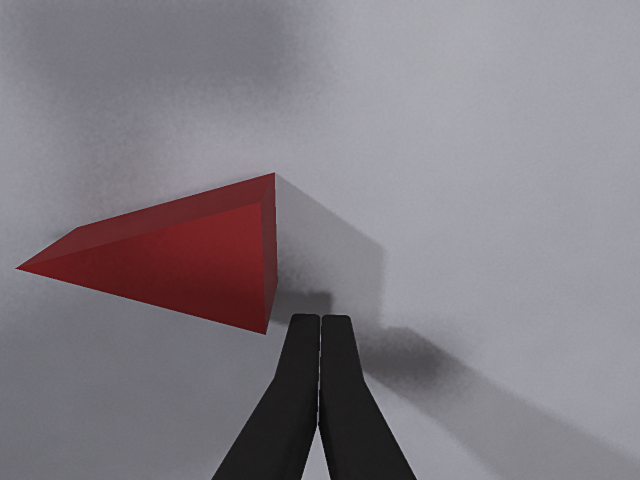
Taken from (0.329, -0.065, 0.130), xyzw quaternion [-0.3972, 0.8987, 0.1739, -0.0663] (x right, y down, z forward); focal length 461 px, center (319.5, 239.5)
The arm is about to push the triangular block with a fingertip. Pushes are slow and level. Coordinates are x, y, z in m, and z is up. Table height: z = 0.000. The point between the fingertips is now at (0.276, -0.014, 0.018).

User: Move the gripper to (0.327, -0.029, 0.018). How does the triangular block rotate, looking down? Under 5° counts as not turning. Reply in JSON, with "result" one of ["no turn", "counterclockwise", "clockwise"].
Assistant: {"result": "counterclockwise"}

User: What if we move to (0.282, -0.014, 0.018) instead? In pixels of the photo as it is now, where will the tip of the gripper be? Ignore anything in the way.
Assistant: (305, 325)

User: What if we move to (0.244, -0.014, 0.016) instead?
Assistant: (391, 401)
